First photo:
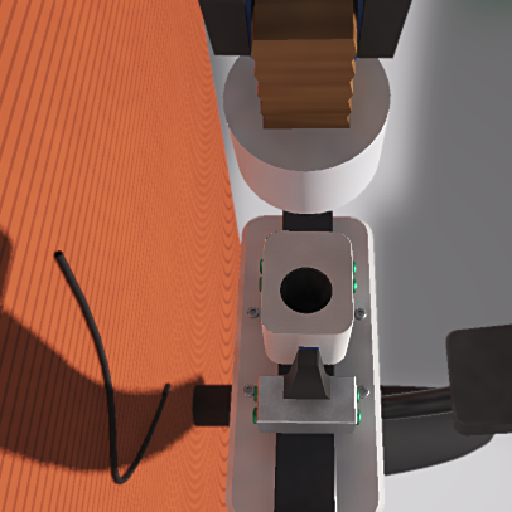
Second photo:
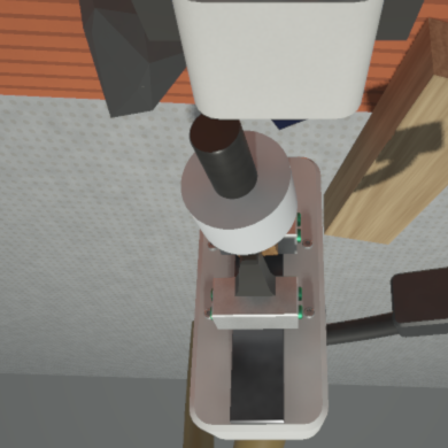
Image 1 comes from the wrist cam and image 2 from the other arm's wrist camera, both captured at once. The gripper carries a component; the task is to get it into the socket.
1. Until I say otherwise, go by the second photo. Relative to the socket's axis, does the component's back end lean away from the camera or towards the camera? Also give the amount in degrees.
Away, 1.4°
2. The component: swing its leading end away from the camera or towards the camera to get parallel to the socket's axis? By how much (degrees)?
Away, 1.4°
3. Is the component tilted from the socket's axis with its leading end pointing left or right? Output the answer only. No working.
Left
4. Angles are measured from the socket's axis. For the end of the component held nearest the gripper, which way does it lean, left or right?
right
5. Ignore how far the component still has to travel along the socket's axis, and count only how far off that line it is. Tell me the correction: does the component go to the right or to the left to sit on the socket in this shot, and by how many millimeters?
To the right, 19 millimeters
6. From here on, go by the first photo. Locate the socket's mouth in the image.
(306, 290)
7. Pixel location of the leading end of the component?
(309, 195)
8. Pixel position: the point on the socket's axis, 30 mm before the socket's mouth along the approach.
(308, 229)
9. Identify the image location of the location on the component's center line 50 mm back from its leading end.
(304, 48)
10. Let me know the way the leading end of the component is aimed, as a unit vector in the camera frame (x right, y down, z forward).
[0.03, 0.20, 0.98]
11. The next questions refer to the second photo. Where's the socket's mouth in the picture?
(292, 67)
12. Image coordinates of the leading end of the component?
(214, 130)
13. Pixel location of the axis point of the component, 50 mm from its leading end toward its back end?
(254, 224)
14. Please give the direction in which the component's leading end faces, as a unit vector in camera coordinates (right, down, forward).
[-0.16, -0.26, -0.95]
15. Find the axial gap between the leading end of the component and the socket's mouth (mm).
18 mm
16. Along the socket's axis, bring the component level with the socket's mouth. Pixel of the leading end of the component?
(202, 68)
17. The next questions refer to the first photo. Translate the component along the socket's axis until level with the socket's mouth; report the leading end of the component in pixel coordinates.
(307, 234)
